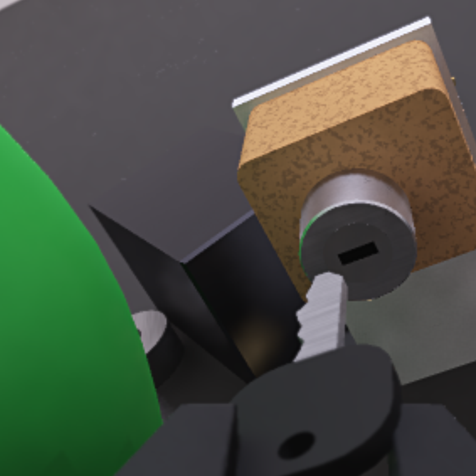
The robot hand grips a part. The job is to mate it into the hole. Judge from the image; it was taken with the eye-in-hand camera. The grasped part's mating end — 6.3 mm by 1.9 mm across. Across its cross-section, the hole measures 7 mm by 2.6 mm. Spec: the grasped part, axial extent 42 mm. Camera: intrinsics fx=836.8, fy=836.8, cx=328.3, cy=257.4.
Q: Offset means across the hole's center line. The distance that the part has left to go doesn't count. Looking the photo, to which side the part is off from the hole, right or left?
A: Left
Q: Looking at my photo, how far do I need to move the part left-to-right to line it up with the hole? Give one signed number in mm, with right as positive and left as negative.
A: +5.3 mm
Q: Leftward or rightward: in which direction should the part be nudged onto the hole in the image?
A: Rightward
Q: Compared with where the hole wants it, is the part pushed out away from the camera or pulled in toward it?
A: Pulled in
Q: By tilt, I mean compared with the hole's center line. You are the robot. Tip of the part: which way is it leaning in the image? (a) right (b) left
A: a
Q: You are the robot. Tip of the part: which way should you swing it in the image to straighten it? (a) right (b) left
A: b
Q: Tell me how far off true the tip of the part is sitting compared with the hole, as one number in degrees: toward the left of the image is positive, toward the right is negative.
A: -3°
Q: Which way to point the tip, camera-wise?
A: Toward the camera.
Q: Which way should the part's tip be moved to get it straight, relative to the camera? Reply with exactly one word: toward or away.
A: toward
